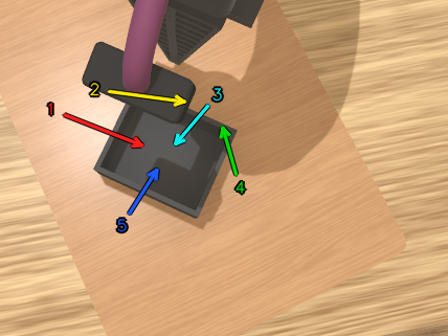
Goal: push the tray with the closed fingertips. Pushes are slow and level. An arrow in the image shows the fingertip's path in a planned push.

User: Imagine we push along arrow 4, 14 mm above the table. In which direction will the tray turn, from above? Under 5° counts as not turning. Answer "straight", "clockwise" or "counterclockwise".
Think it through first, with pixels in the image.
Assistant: The push goes from [236, 174] to [222, 127].
In the image, it goes mostly up.
The center of mass is at [166, 154].
The push's line passes right of the center of mass.
Pushing up, right of the center of mass, turns it counterclockwise.
Answer: counterclockwise
